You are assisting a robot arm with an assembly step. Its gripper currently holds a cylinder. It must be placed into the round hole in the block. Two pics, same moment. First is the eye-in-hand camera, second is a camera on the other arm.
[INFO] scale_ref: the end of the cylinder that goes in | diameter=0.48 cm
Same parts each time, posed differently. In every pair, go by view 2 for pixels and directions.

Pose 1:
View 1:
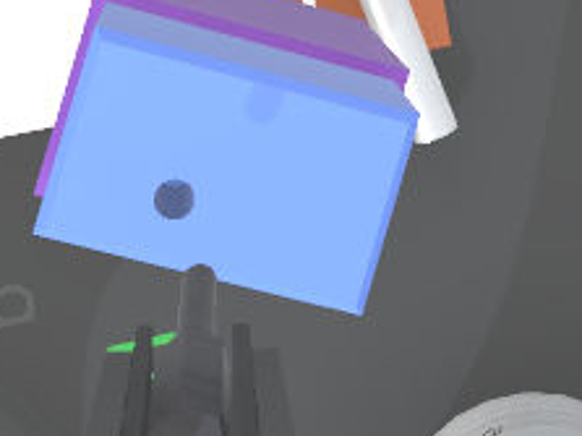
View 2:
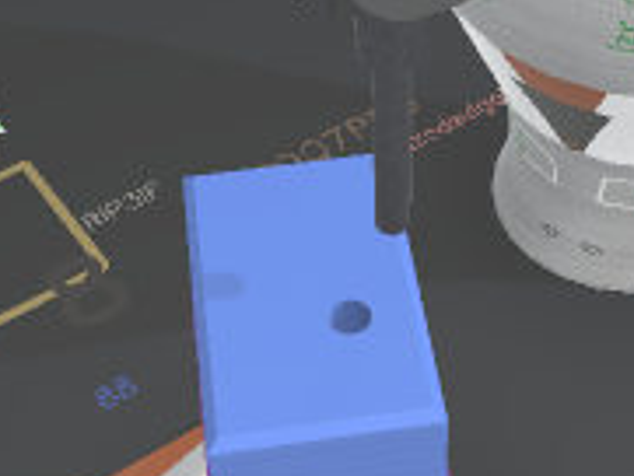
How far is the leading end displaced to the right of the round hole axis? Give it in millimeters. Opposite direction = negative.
6.4
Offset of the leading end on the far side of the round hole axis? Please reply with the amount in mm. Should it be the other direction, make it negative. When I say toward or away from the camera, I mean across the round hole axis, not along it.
6.5
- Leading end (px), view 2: (392, 221)
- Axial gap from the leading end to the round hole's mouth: 11.8 mm

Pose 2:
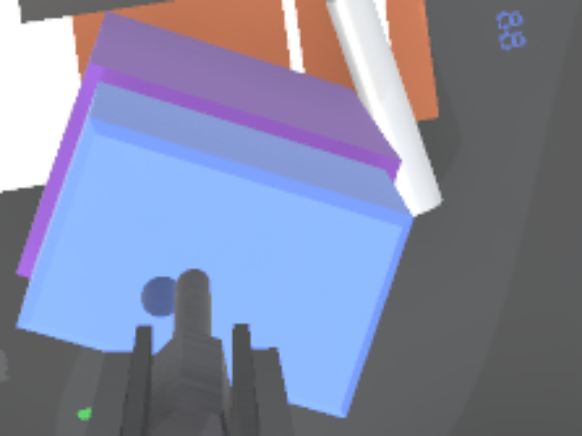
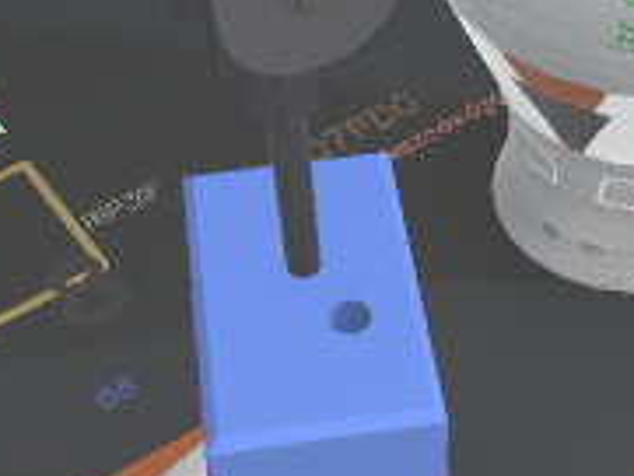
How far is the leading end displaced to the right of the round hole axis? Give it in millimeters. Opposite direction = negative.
-5.7
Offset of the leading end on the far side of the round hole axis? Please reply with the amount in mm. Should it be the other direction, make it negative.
2.4
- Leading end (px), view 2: (303, 264)
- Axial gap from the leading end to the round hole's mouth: 9.2 mm
